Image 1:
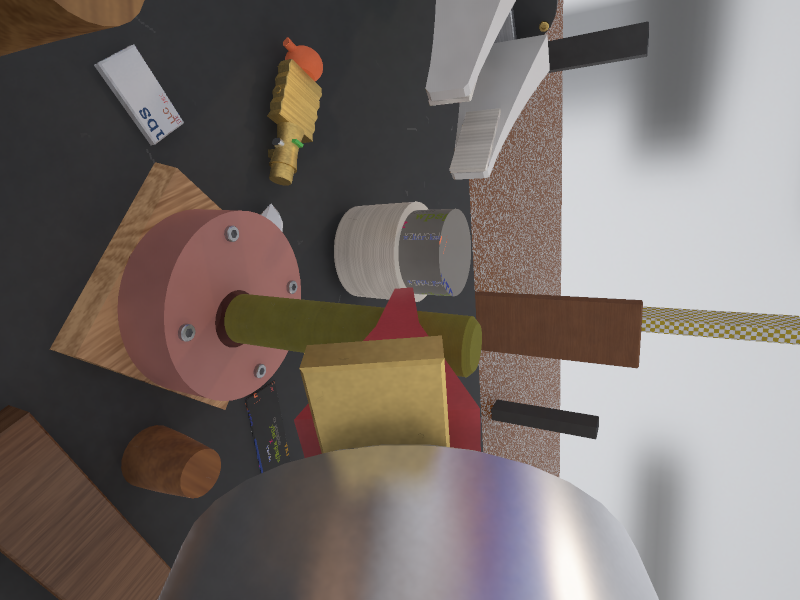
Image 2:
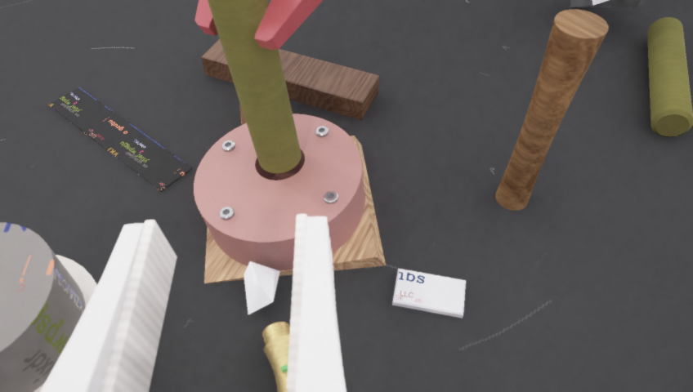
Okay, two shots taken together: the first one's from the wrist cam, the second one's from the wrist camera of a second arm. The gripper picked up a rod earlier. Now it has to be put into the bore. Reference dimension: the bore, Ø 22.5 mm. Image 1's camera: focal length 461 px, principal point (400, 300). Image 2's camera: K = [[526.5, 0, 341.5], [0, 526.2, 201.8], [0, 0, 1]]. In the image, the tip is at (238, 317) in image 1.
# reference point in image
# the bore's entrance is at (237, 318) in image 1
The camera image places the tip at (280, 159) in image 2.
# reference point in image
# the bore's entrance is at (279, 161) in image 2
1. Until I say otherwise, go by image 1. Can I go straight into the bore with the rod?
Yes. It's lined up and straight, so push it straight in.
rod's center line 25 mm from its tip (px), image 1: (292, 324)
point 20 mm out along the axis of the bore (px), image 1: (279, 325)
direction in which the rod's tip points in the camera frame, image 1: [-0.92, -0.08, 0.39]
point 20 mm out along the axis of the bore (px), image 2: (270, 128)
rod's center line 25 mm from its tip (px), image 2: (269, 119)
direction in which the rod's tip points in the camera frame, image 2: [0.09, 0.60, 0.79]
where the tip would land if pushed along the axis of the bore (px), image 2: (281, 161)
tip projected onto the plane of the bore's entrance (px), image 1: (236, 317)
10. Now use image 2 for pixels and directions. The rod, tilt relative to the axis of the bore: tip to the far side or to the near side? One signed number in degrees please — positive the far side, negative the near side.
1
